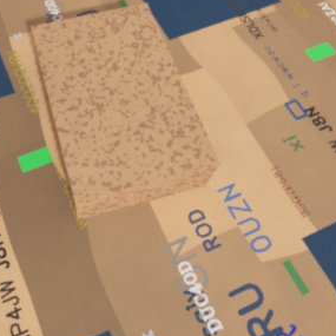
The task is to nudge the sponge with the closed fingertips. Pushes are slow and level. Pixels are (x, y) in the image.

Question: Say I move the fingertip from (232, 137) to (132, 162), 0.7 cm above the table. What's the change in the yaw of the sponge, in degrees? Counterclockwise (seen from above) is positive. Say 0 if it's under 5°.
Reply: -34
